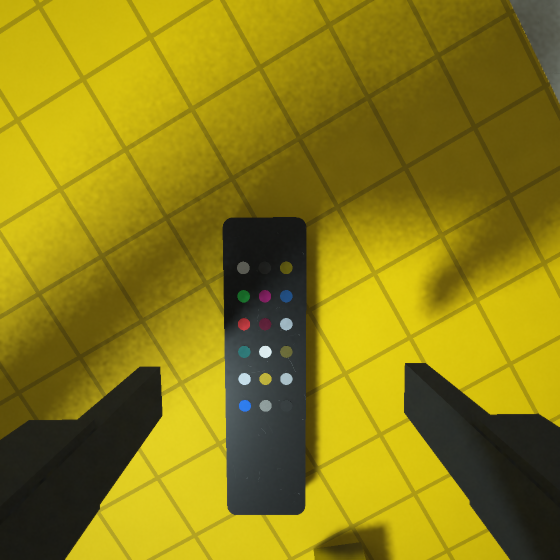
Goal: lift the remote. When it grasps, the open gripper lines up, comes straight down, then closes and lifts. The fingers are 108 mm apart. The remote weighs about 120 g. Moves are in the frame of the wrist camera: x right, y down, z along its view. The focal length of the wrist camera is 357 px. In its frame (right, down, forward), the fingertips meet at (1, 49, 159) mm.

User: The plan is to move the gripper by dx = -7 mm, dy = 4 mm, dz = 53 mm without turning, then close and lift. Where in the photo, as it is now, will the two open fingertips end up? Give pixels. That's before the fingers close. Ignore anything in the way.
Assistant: (179, 369) and (360, 366)

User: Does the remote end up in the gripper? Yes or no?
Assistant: Yes

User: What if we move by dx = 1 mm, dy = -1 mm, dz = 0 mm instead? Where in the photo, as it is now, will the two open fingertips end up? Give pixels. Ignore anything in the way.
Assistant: (163, 389) and (405, 385)

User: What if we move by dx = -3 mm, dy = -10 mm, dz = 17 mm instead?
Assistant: (167, 360) and (386, 357)

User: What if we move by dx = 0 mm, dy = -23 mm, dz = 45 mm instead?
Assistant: (187, 325) and (376, 323)

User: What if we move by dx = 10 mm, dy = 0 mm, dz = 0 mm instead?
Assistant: (183, 390) and (425, 387)
